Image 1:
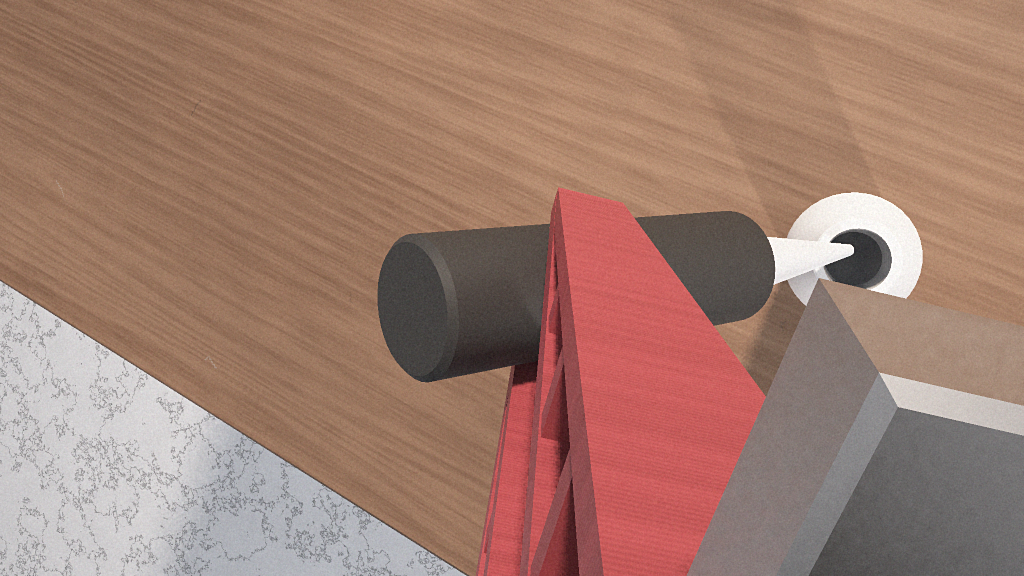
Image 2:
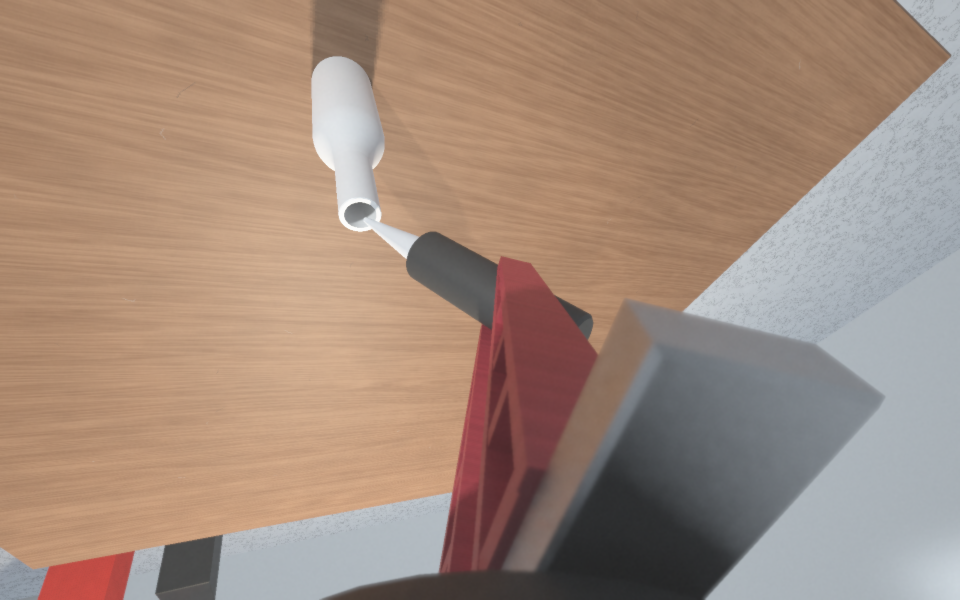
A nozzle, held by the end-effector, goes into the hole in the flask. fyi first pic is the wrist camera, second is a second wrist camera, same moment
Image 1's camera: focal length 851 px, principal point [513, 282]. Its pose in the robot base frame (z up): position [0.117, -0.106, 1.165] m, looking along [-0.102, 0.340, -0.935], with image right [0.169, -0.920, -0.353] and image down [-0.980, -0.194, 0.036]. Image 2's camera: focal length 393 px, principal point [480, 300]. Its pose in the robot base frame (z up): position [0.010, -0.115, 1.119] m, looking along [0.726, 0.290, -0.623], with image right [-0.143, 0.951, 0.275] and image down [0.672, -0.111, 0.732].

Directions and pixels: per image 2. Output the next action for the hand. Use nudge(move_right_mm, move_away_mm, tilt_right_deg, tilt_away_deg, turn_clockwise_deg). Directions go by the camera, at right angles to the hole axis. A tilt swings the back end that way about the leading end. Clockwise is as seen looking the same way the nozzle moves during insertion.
nudge(-1.8, -1.9, -31, 10, 0)
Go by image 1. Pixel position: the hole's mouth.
[856, 260]
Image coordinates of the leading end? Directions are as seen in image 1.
[848, 250]
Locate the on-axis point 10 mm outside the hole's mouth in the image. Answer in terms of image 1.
[858, 260]
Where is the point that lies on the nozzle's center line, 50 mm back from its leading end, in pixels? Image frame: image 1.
[689, 271]
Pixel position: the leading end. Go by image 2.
[365, 219]
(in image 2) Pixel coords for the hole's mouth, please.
[360, 215]
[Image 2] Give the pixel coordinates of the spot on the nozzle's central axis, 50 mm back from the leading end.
[445, 267]
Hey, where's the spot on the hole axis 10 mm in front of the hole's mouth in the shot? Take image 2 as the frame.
[362, 230]
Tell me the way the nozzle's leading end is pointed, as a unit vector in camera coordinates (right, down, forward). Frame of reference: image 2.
[-0.74, -0.45, 0.50]
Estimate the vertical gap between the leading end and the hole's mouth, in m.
0.001 m
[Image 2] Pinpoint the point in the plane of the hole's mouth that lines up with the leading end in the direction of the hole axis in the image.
[365, 218]
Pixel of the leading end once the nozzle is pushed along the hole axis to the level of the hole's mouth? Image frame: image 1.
[848, 250]
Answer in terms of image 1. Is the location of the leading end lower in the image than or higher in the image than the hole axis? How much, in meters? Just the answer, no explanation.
Higher, 0.002 m
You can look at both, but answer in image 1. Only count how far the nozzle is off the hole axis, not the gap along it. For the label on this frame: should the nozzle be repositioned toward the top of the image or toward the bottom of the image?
Bottom
